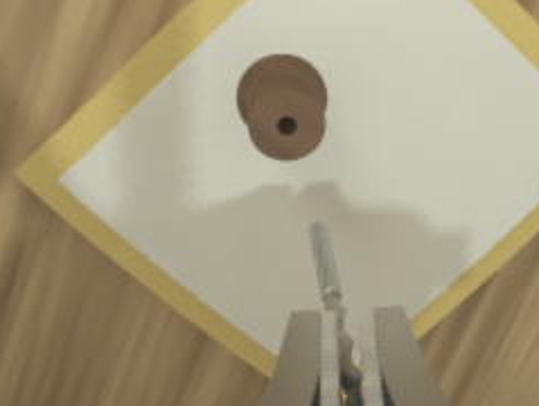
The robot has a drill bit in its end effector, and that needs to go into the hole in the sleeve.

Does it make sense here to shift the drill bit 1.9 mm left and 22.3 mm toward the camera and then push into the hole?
Yes. It's already straight, so go ahead.
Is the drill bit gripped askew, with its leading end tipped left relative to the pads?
yes
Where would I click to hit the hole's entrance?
[286, 126]
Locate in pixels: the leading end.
[317, 229]
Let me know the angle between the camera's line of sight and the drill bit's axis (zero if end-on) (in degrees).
29°
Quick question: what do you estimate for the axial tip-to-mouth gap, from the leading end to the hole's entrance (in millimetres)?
3.5 mm
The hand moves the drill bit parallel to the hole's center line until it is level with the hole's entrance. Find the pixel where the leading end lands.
[315, 221]
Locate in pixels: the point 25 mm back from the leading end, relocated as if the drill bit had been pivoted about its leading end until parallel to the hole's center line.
[331, 294]
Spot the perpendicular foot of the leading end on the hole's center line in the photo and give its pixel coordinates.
[288, 132]
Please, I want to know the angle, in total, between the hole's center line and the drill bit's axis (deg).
0°
